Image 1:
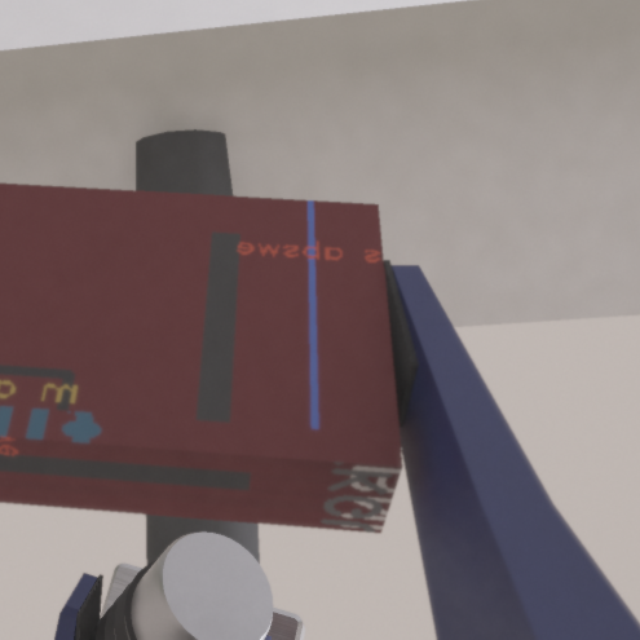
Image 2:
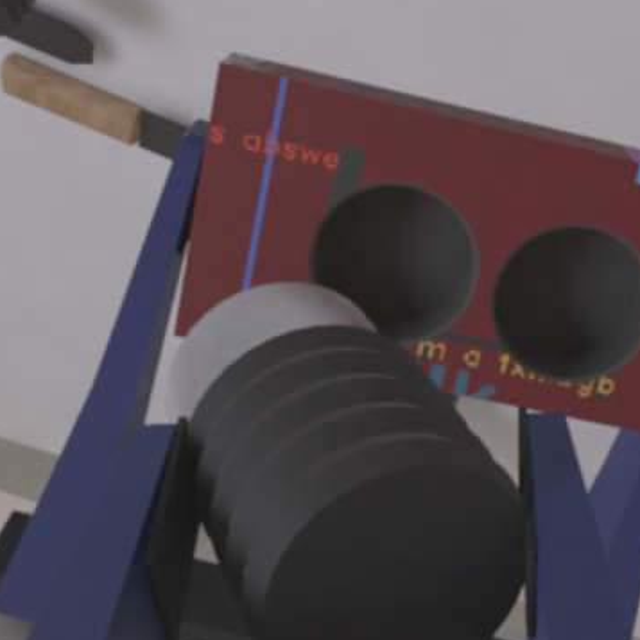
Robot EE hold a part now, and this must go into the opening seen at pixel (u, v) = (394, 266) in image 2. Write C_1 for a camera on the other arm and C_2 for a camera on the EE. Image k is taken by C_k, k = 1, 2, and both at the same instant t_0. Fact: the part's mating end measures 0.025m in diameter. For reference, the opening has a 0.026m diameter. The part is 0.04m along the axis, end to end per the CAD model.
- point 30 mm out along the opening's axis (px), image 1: (150, 497)
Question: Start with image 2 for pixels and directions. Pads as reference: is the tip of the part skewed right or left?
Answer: left
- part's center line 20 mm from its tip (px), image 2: (330, 469)
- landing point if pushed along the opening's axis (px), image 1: (232, 392)
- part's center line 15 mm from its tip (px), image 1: (187, 621)
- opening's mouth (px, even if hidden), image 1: (145, 391)
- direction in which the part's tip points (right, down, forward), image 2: [-0.42, -0.47, 0.78]
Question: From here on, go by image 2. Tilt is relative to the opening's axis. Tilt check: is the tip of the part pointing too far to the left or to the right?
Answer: left
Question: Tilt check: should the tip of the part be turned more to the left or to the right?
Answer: right
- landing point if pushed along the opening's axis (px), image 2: (318, 243)
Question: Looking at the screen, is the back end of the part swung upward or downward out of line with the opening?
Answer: downward
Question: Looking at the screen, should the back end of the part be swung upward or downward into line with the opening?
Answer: upward
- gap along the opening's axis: 64.6 mm
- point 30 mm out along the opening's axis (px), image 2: (389, 320)
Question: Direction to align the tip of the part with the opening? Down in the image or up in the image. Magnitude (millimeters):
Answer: 3.9 mm down
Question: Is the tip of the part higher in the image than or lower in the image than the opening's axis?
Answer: higher
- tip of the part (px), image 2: (274, 378)
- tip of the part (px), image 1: (218, 588)
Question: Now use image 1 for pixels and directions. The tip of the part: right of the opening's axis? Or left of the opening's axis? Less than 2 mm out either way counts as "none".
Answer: right
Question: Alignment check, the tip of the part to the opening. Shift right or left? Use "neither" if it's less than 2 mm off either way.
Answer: left
